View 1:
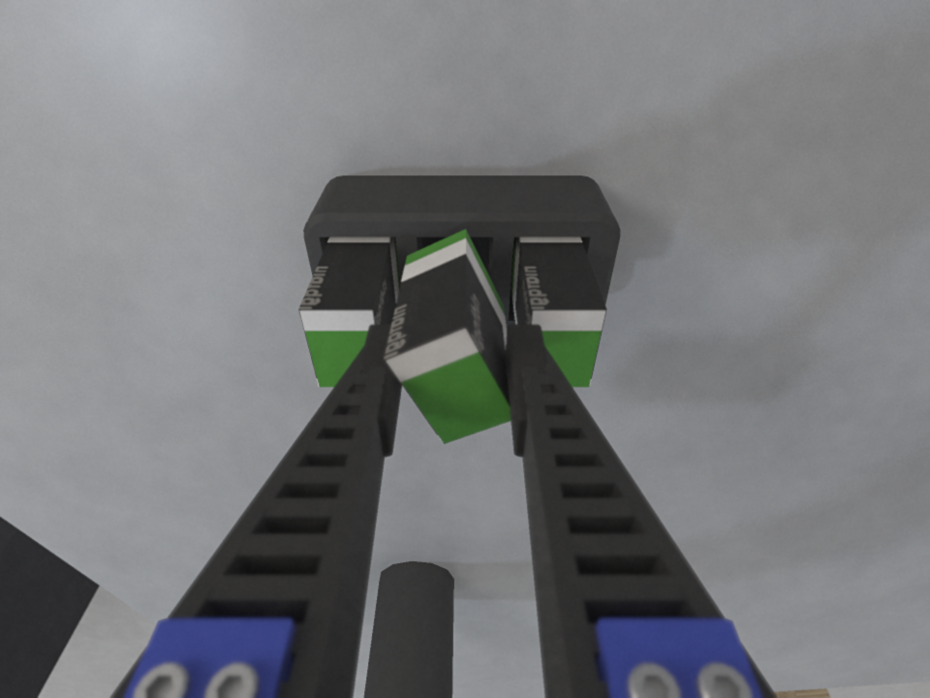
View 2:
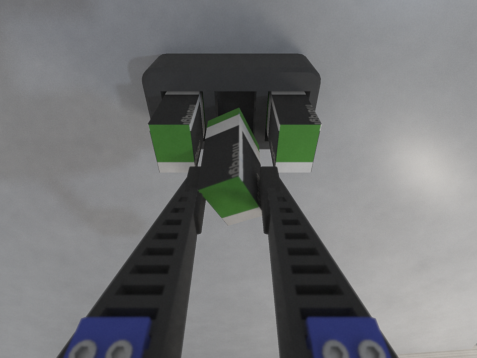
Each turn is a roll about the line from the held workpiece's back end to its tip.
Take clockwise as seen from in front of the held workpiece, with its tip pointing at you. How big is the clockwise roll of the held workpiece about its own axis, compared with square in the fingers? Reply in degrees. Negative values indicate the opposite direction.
25
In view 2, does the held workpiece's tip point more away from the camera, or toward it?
Away
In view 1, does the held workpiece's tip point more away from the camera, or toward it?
Away
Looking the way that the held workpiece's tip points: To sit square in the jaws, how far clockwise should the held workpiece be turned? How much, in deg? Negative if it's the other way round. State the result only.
25
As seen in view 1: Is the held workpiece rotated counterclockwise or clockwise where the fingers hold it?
Counterclockwise
